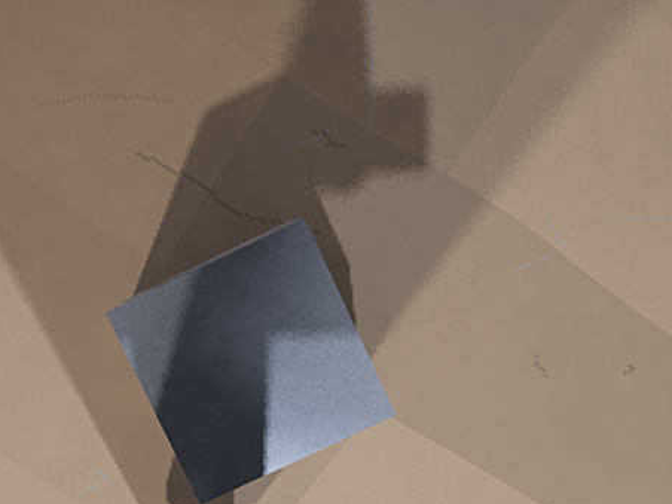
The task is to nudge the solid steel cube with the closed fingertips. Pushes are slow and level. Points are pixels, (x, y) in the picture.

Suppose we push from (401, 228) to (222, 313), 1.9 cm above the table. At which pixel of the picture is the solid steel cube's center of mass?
(249, 348)

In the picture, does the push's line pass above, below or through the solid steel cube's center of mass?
Above it

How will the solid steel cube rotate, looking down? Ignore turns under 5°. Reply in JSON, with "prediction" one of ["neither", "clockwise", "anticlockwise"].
{"prediction": "anticlockwise"}
